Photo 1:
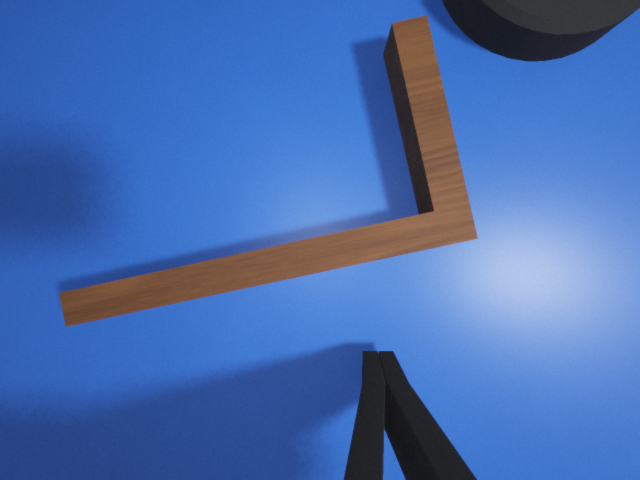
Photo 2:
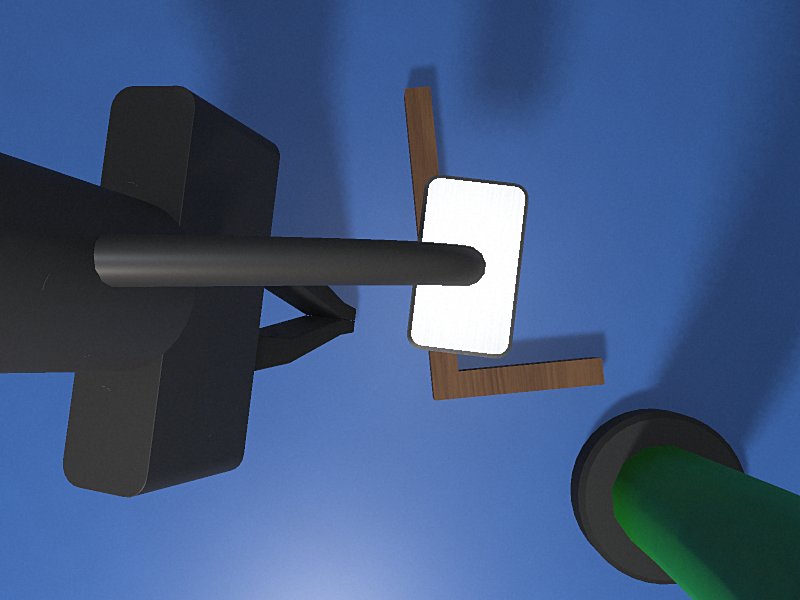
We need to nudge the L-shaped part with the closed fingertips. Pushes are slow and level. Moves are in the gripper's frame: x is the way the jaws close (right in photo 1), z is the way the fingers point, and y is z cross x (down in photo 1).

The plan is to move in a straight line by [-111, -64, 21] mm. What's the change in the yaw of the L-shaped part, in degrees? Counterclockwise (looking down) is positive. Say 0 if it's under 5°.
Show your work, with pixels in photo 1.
The push goes from [377, 372] to [128, 221].
In photo 1, it goes mostly left.
The center of mass is at [316, 220].
The push's line passes below the center of mass.
Pushing left, below the center of mass, turns it clockwise.
Answer: -22
